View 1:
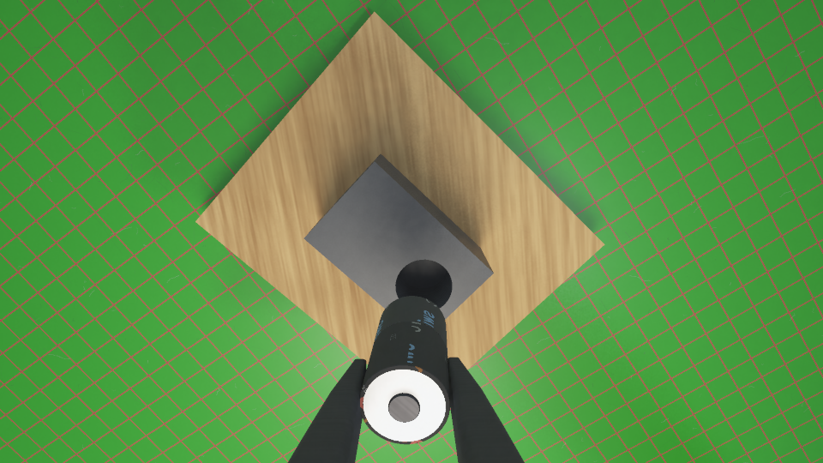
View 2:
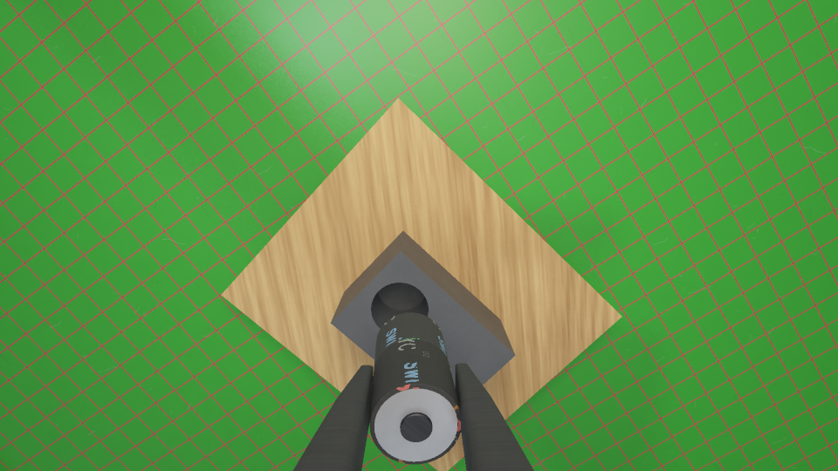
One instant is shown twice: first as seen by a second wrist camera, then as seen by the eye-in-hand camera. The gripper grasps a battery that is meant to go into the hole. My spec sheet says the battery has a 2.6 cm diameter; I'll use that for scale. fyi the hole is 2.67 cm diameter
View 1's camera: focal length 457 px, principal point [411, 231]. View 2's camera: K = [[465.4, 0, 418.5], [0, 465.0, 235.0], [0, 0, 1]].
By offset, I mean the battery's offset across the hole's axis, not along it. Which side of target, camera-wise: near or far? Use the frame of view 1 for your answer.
Far.
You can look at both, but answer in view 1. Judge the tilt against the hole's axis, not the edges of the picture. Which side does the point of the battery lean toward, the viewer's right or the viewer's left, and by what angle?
The viewer's right, 3.0°
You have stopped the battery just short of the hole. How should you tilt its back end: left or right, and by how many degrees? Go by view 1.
Right, 3.0°
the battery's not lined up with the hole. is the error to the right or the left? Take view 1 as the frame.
to the left
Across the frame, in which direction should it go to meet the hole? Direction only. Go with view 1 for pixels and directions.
right
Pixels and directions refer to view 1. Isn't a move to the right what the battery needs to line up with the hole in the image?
Yes
